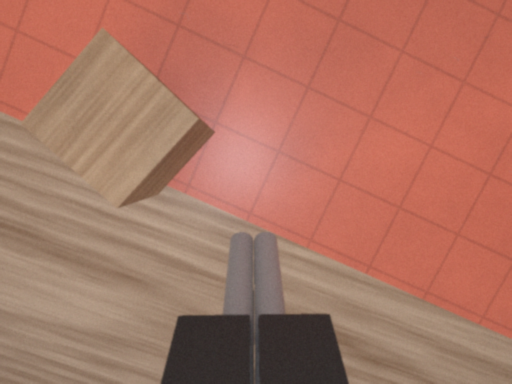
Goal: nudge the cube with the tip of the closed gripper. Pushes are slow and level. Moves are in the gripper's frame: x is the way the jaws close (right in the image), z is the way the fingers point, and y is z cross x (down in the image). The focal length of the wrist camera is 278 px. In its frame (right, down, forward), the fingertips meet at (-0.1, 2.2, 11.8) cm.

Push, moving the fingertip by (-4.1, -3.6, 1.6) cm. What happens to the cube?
It slides along with almost no turn.

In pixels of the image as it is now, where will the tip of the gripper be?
(152, 152)

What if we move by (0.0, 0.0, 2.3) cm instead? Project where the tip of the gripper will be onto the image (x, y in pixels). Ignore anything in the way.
(253, 214)
